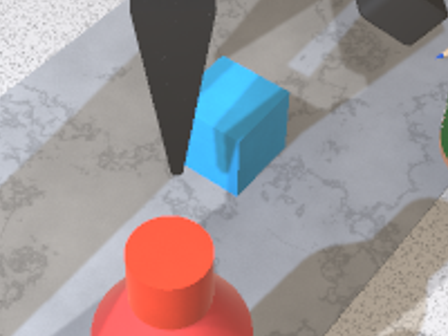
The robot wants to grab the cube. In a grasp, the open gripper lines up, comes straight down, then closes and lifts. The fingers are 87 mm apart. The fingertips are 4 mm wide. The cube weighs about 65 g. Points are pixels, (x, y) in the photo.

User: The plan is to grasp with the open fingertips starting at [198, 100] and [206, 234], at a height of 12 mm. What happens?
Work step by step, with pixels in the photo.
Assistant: Way in: clear.
The fingers overlap it by 30 mm from their tips.
They meet a corner or a slope.
That's too steep for friction to hold.
Answer: It slips out as the fingers close.
